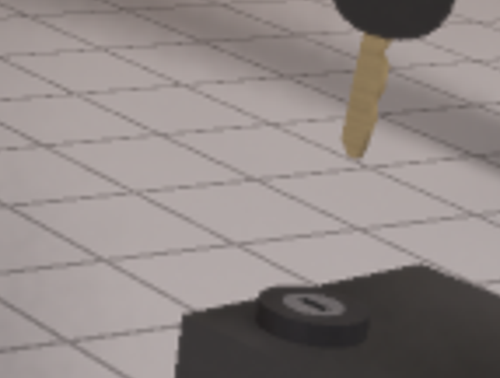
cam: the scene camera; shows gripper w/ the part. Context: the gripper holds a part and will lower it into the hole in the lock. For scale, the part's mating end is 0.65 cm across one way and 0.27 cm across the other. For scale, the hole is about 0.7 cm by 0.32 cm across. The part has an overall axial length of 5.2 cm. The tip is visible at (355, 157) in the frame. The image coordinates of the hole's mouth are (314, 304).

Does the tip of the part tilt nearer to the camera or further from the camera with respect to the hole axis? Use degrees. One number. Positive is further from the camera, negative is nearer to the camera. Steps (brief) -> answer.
If it were straight, the part would be seen about 74° from end-on
It's seen about 79° from end-on
Its top leans 79 - 74 = 5° further from the camera, so its tip points nearer to the camera
So: -5
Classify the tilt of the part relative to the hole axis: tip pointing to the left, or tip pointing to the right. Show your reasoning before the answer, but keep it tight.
Tip at (355, 157)
30 mm back along its center line: (385, 13)
If it were straight, that would be at (374, 13)
The difference has a component of 10.8 px to the right
At about 5.15 px/mm, that's 10.8 / 5.15 = 2.1 mm
Its top leans asin(2.1 / 30) = 4° that way, so its tip points to the left
So: Left
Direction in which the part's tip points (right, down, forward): [-0.17, 0.98, 0.13]
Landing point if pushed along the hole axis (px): (334, 307)
